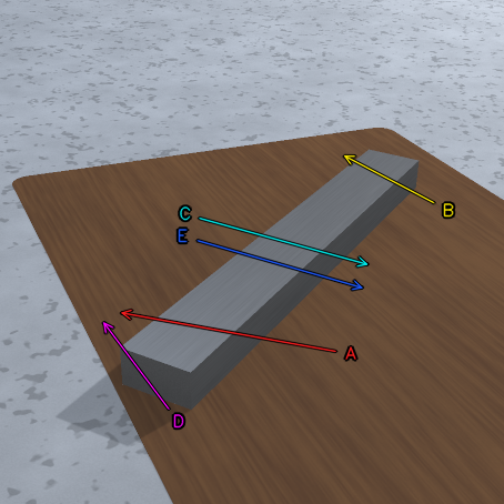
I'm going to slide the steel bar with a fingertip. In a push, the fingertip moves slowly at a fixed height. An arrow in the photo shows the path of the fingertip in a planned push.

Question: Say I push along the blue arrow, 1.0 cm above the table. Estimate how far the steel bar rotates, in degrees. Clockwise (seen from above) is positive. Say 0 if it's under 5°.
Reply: -30

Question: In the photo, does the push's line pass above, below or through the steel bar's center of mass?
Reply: Below it

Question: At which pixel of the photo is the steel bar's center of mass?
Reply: (300, 249)

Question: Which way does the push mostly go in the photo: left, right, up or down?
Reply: right
